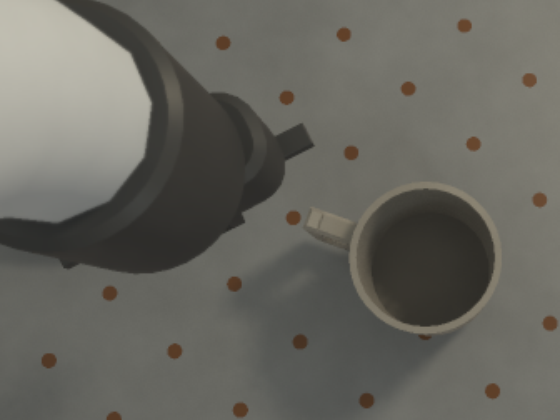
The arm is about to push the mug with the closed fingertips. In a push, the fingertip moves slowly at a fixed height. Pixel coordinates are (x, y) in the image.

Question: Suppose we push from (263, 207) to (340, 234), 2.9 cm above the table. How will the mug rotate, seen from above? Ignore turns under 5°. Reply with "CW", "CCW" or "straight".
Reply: straight

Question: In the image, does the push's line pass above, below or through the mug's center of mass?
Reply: Through it
